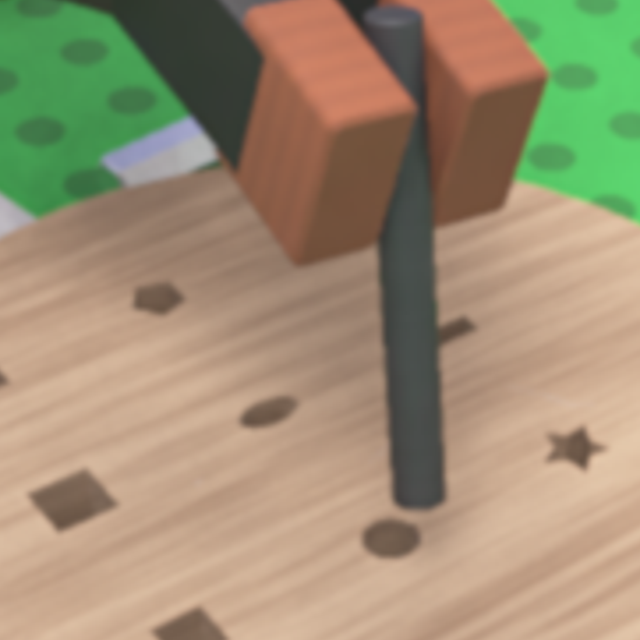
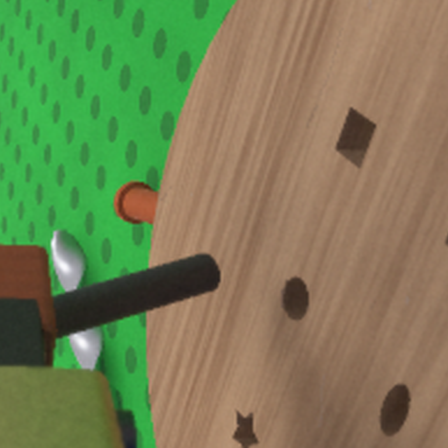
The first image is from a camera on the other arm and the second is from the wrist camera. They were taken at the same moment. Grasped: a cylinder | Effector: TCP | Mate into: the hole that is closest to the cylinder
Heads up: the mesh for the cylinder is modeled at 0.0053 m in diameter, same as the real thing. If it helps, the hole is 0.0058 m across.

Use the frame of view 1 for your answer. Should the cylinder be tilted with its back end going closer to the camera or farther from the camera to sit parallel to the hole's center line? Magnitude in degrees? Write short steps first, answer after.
If it were straight, the cylinder would be seen about 46° from end-on
It's seen about 63° from end-on
Its back end leans 63 - 46 = 17° farther from the camera, so its leading end points closer to the camera
Final answer: closer, 17 degrees
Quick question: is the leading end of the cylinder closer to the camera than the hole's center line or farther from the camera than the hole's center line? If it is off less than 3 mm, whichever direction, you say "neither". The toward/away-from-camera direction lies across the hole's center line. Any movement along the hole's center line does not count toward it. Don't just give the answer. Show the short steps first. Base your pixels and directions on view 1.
View 1: leading end at [419, 500], hole at [390, 537]
View 2: leading end at [208, 271], hole at [294, 298]
Let g be the gap along the axis, d the offset away from view 1's camera, and s the offset to the right in view 1
s ≈ 2.8 mm
In view 1 it looks 3.6 mm out along the axis: 0.71 g + 0.71 d - 0.01 s = 3.6
In view 2 it looks 10.9 mm out along the axis: 0.83 g - 0.21 d + 0.51 s = 10.9
Solving: g = 10.1 mm, d = -5.0 mm
Final answer: closer
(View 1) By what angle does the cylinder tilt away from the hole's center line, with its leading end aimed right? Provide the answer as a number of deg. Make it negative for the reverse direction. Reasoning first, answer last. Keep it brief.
Leading end at [419, 500]
30 mm back along its center line: [403, 209]
If it were straight, that would be at [421, 256]
The difference has a component of 17.4 px left
At about 11.13 px/mm, that's 17.4 / 11.13 = 1.6 mm
Its back end leans asin(1.6 / 30) = 3° that way, so its leading end points right
Final answer: 3
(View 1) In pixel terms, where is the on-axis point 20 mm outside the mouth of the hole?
[390, 387]
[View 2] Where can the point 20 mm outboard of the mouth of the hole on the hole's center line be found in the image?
[155, 299]
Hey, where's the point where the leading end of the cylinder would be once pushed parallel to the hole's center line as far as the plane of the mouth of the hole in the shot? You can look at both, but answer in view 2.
[275, 272]
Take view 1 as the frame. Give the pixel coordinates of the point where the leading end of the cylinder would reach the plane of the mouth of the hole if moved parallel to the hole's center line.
[419, 574]
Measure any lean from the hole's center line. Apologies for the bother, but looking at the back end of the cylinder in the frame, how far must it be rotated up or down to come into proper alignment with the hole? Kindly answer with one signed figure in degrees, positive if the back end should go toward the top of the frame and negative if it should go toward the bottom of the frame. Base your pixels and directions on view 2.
+14°
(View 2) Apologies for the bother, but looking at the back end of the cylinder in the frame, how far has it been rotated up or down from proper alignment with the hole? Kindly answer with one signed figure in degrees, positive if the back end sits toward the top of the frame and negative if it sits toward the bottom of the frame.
-14°
